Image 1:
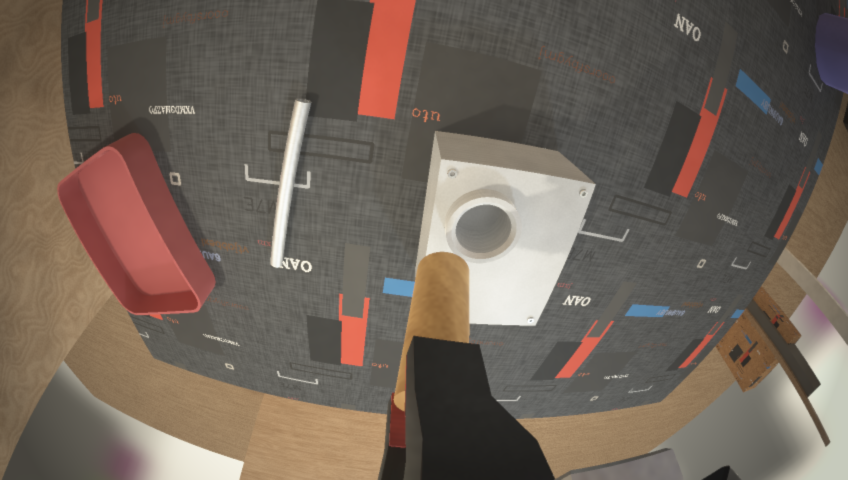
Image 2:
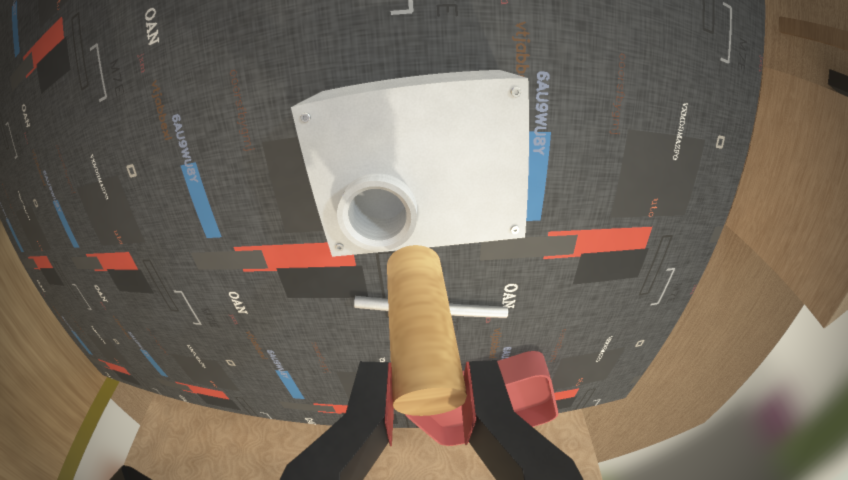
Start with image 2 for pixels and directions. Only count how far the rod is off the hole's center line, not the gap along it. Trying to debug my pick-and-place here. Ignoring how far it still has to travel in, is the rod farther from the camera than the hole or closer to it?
Farther

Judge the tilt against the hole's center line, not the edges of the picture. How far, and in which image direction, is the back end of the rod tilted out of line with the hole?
5.8° to the right

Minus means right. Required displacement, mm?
17.5 mm

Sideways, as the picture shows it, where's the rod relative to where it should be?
Too far right

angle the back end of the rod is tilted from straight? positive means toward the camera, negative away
-5.2°

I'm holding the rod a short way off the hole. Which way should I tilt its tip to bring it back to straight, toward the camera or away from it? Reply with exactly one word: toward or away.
away
